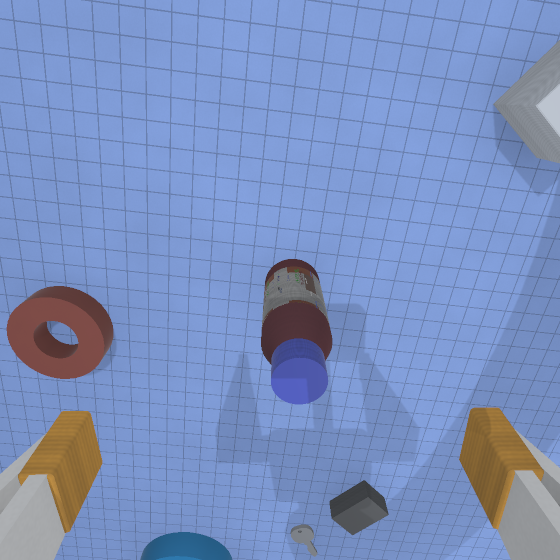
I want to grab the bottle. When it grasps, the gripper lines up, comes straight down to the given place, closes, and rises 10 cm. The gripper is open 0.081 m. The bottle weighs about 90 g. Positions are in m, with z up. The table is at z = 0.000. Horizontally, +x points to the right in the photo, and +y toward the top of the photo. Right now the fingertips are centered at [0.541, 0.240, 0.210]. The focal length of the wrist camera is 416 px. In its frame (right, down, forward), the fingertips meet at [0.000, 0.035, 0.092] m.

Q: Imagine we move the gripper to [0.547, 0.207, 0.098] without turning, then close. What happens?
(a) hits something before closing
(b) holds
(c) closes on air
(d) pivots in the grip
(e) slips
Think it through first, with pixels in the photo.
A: Open fingertips: [210, 320] and [372, 318]
Their height above the table: 0.098 m
Way in: clear.
Between the pads: nothing. They close 0.005 m to the side of it.
Answer: c

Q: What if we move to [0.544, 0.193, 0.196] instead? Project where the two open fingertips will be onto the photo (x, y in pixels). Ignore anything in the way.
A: [155, 522] and [427, 519]

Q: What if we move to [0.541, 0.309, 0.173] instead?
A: [107, 99] and [452, 97]

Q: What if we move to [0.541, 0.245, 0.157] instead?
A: [157, 307] and [401, 305]

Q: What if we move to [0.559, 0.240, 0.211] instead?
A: [177, 442] and [548, 439]

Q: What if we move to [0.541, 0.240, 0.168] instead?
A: [150, 338] and [409, 335]
